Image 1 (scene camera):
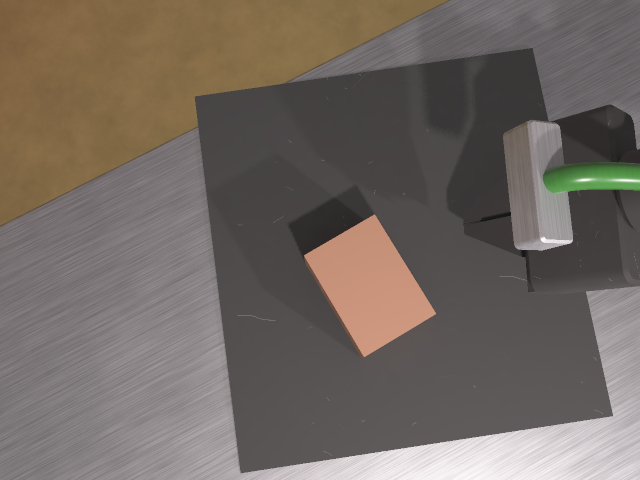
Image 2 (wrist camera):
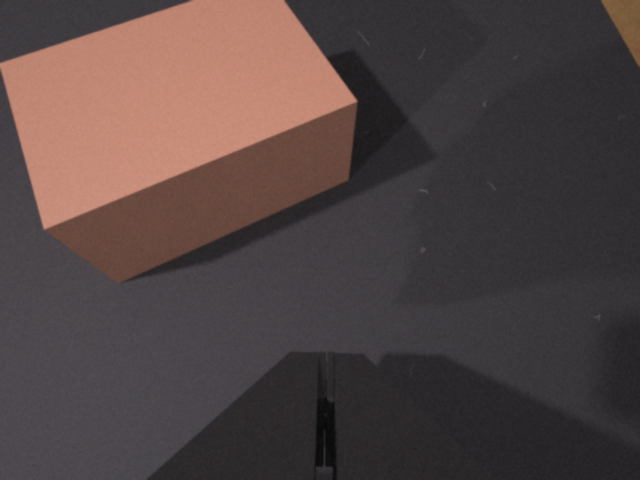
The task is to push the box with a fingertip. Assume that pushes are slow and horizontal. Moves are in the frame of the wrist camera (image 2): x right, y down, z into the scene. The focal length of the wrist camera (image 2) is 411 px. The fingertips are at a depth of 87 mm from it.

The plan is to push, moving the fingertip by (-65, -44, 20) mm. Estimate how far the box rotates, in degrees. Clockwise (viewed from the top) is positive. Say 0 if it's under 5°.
27

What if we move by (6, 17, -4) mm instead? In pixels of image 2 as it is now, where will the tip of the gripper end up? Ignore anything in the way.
(353, 474)

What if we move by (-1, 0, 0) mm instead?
(320, 382)

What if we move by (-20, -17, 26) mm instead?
(252, 286)
